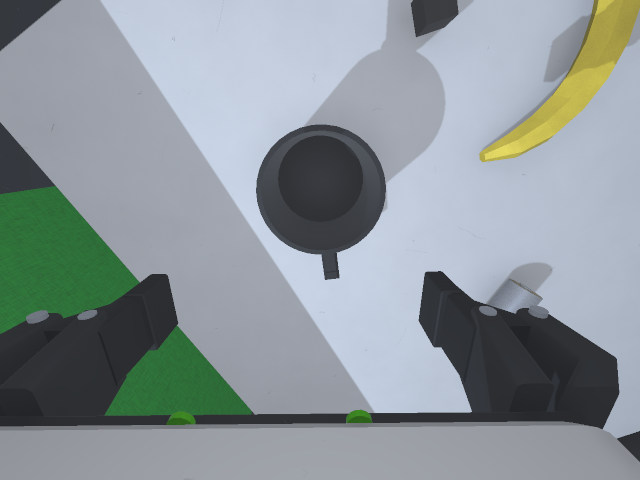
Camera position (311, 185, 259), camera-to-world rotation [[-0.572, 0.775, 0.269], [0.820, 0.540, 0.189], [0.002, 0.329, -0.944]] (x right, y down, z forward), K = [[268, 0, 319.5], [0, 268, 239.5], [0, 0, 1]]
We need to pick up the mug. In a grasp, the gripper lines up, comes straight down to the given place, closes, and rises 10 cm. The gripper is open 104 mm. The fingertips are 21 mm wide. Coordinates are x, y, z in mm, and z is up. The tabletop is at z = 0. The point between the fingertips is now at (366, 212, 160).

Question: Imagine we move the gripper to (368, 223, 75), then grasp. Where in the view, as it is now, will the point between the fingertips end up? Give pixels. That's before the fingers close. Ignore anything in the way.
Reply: (317, 245)

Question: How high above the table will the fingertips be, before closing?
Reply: 75 mm

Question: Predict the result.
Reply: It slips out as the fingers close.
